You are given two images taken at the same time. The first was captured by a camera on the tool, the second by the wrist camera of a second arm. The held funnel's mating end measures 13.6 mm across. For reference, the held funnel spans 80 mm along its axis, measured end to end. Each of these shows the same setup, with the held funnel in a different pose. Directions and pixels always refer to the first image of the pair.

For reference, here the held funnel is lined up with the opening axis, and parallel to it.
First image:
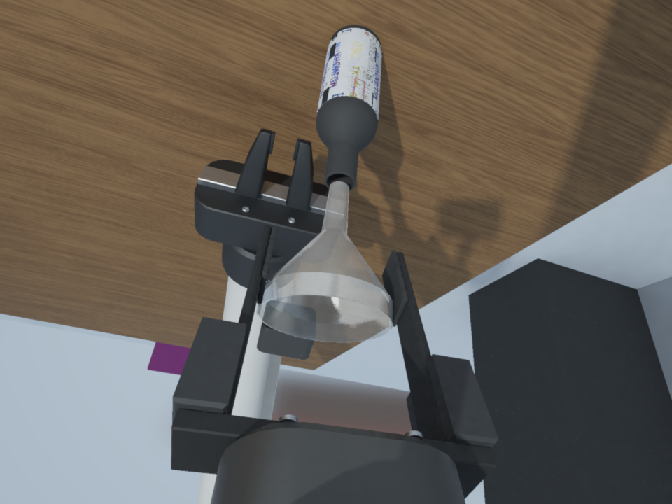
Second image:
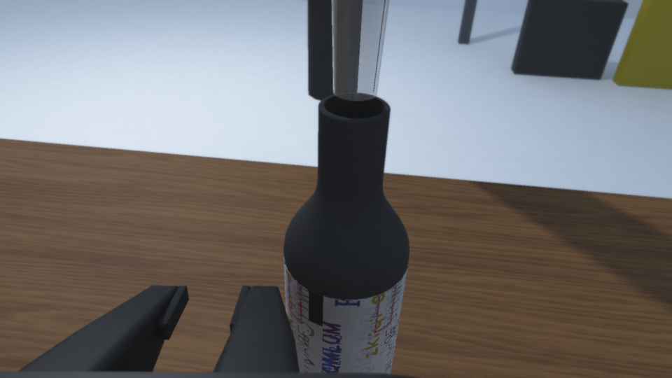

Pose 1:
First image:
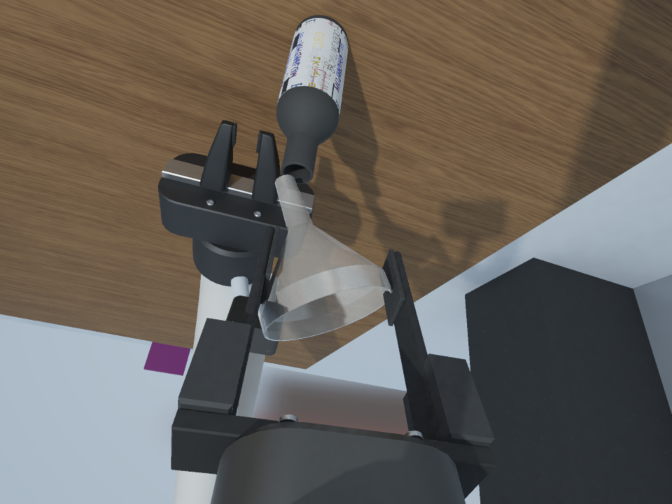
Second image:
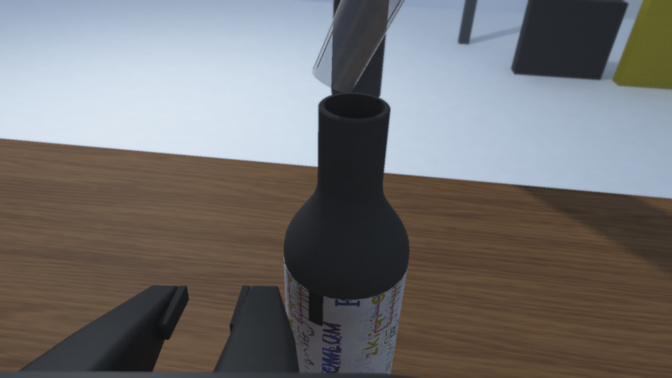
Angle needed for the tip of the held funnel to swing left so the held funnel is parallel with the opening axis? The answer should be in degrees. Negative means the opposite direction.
-24
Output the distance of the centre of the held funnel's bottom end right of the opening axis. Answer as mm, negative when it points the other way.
-6
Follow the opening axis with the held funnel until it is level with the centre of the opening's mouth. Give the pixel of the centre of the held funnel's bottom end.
(286, 172)

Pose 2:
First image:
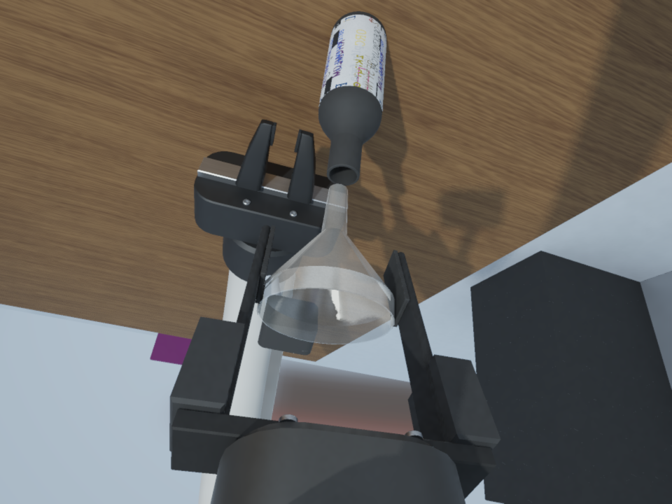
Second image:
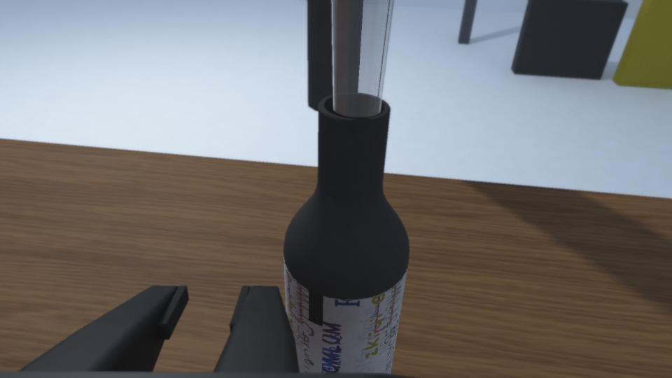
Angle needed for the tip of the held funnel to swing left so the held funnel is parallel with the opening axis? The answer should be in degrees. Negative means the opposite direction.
-1
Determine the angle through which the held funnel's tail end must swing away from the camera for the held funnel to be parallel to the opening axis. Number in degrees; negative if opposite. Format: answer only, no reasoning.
+5
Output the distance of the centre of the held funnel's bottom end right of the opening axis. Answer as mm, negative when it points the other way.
-2
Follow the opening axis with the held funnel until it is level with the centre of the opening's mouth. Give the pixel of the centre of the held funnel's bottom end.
(338, 185)
